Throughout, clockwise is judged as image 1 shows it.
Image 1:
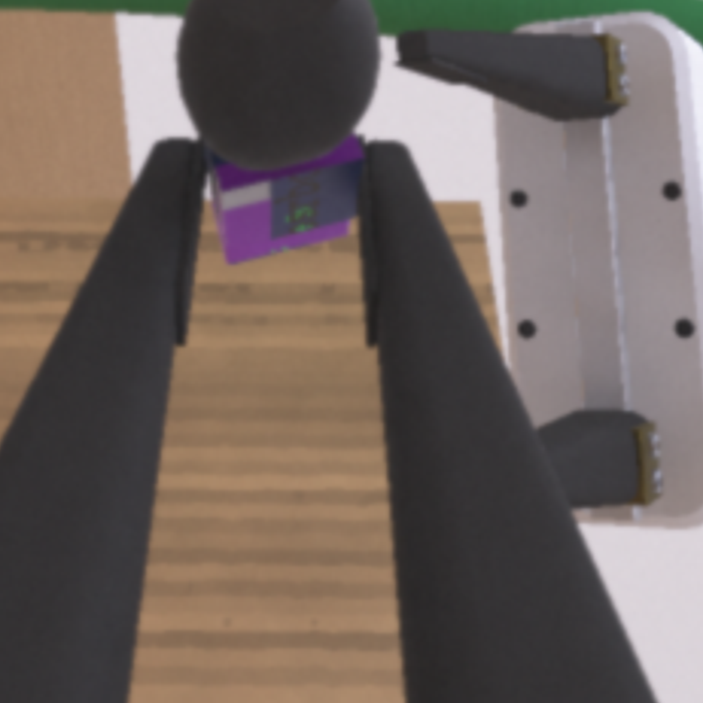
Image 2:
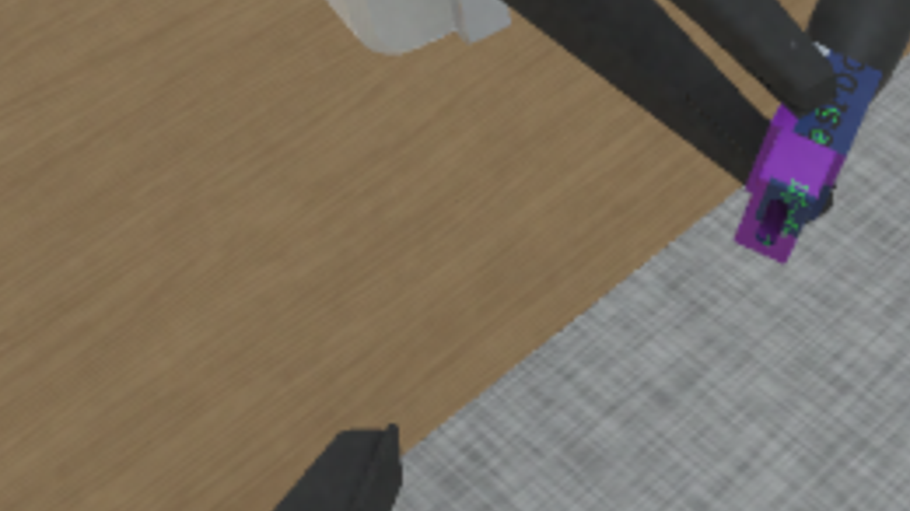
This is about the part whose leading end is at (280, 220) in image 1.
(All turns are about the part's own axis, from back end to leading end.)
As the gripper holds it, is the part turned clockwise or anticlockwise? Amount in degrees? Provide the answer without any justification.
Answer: anticlockwise, 15.9 degrees

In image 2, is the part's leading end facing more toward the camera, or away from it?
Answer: toward

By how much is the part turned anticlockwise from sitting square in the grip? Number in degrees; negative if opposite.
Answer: 15.9
